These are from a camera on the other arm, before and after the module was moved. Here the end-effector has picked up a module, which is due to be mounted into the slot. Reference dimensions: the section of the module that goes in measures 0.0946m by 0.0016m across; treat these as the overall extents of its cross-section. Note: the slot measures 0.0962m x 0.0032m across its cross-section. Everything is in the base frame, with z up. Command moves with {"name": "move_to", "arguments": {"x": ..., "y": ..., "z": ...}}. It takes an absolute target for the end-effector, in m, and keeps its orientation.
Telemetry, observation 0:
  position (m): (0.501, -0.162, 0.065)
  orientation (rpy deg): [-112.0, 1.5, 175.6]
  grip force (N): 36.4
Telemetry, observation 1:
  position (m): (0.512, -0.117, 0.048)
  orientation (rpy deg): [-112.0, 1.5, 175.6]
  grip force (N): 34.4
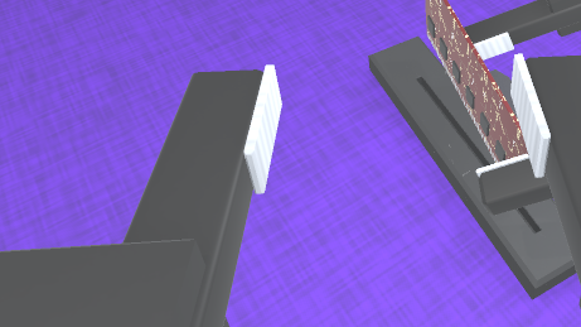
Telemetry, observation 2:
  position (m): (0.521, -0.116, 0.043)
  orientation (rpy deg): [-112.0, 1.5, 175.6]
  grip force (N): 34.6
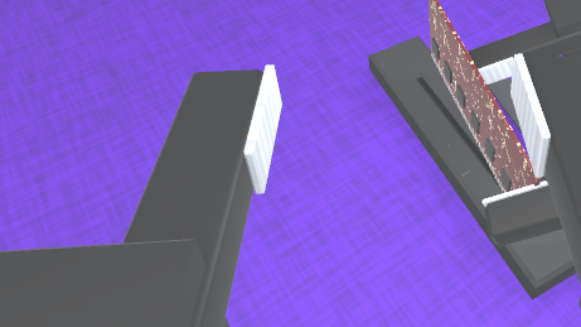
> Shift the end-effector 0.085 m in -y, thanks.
{"name": "move_to", "arguments": {"x": 0.521, "y": -0.201, "z": 0.043}}

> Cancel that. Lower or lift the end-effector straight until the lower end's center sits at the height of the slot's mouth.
{"name": "move_to", "arguments": {"x": 0.521, "y": -0.116, "z": 0.034}}

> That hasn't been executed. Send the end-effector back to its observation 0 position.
{"name": "move_to", "arguments": {"x": 0.501, "y": -0.162, "z": 0.065}}
